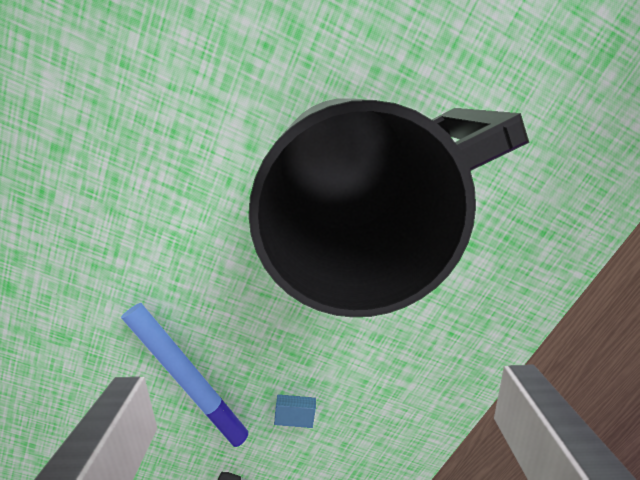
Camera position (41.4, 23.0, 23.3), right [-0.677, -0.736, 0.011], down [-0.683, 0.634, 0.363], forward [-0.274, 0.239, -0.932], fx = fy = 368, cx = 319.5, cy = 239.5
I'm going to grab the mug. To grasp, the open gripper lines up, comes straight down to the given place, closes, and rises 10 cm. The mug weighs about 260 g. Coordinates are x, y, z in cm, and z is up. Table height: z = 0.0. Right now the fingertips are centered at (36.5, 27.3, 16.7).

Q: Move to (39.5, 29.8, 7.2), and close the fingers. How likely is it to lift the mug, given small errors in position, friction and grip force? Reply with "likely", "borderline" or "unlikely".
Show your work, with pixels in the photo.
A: Open fingertips: (149, 238) and (323, 233)
Their height above the table: 7.2 cm
Way in: clear.
The fingers overlap it by 3.2 cm from their tips.
Width at the pads: 0.5 cm
Once gripped, the pads press on it head-on.
Weight: about 260 g
Center of mass: (359, 179), 4.6 cm horizontally from the middle of where it's gripped
The pads can hold that.
Answer: likely

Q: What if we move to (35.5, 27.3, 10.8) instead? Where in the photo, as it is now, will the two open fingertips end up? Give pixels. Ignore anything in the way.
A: (233, 299) and (441, 292)

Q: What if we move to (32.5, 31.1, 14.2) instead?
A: (202, 470) and (434, 463)

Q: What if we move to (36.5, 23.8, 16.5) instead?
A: (256, 310) and (630, 299)

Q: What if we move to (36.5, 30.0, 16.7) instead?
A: (84, 459) and (406, 450)
